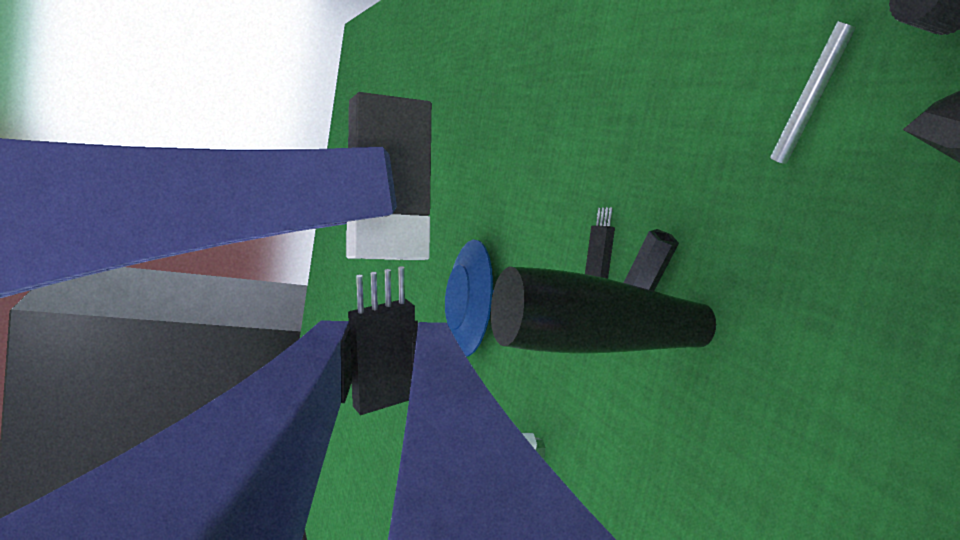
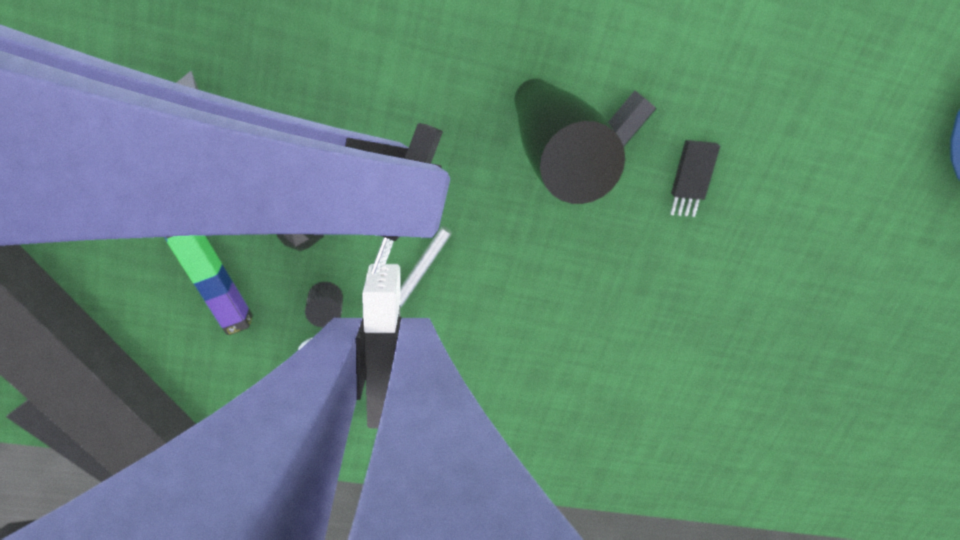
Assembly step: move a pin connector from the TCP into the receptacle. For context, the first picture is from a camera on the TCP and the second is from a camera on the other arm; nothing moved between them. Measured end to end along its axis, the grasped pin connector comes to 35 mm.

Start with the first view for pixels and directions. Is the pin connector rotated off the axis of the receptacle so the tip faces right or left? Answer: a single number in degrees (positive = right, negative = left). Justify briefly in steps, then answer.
Tip at (380, 271)
30 mm back along its center line: (384, 385)
If it were straight, that would be at (378, 403)
The difference has a component of 5.1 px right
At about 4.28 px/mm, that's 5.1 / 4.28 = 1.2 mm
Its rear end leans asin(1.2 / 30) = 2° that way, so its tip points left
Answer: -2
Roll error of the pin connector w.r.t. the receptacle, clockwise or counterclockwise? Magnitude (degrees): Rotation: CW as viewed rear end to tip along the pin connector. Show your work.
Across its tip, its midline runs from (356, 276) to (403, 267)
Matched to the receptacle, that would run from (355, 275) to (405, 268)
So it's rolled about 8° clockwise
Answer: 8° clockwise
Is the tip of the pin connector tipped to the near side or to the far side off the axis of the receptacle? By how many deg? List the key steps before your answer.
If it were straight, the pin connector would be seen about 89° from end-on
It's seen about 112° from end-on
Its rear end leans 112 - 89 = 23° to the far side, so its tip points to the near side
Answer: 23° to the near side
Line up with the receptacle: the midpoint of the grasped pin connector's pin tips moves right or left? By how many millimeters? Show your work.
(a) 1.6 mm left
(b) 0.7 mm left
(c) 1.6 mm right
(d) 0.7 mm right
Tip at (380, 271), receptacle at (388, 258)
Gap along the axis ≈ 3.0 mm
Pushed straight in, it lands at (380, 258)
Its miss has a component of 7.1 px left
Scale that way ≈ 4.4 px/mm
Offset = 7.1 / 4.4 = 1.6 mm
Answer: c
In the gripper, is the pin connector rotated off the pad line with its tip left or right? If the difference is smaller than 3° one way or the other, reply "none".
none
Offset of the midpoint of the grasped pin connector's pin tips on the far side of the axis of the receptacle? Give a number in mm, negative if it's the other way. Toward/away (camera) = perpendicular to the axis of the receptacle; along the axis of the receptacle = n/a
-1.4
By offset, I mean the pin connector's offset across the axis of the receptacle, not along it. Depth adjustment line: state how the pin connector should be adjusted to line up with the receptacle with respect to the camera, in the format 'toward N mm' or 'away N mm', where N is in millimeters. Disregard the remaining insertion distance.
away 1.4 mm
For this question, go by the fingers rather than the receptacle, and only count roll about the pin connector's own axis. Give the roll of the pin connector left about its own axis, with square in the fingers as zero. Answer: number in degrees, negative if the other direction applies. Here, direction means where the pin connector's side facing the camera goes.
-30
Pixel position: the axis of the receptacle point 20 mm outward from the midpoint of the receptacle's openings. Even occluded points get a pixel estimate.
(386, 345)
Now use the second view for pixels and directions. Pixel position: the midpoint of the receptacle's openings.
(381, 277)
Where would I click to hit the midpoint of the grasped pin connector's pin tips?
(377, 269)
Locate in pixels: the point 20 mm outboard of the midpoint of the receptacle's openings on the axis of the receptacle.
(380, 196)
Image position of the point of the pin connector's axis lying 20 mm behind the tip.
(407, 189)
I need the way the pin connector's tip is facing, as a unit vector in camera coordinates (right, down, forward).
[-0.37, 0.91, 0.19]
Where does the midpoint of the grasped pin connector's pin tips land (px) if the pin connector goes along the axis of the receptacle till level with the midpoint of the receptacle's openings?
(377, 280)
